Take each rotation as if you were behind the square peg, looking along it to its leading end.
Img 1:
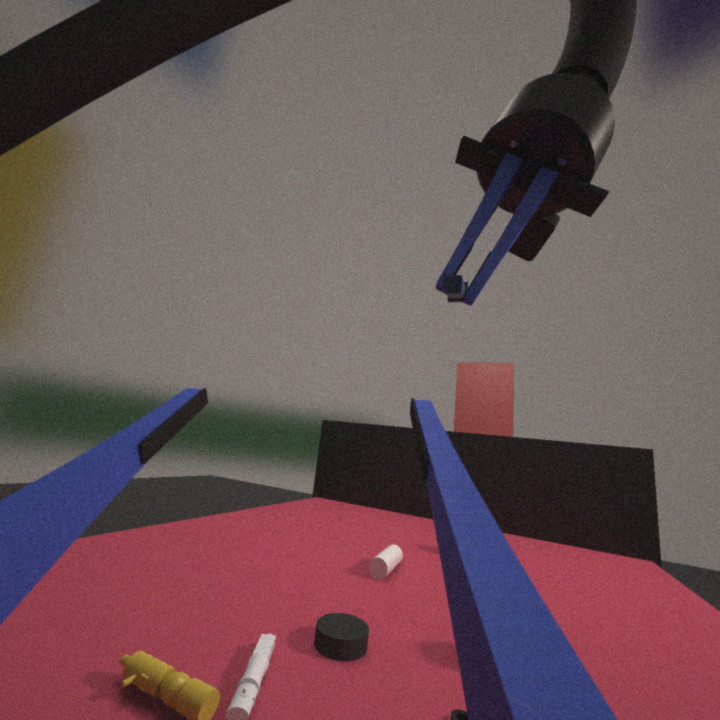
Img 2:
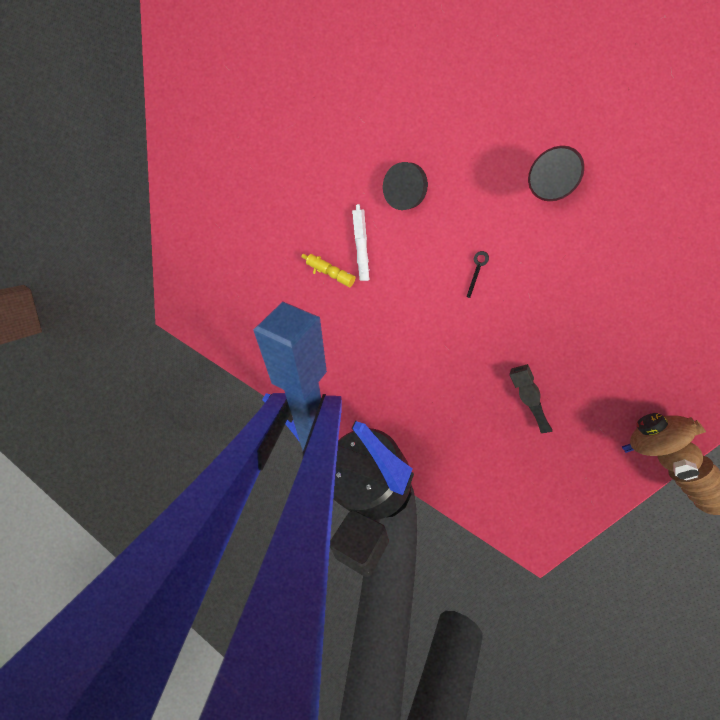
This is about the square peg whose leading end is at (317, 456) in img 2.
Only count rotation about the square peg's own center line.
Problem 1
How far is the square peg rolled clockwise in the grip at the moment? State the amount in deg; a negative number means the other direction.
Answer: 27
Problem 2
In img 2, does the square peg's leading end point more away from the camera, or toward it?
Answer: Away
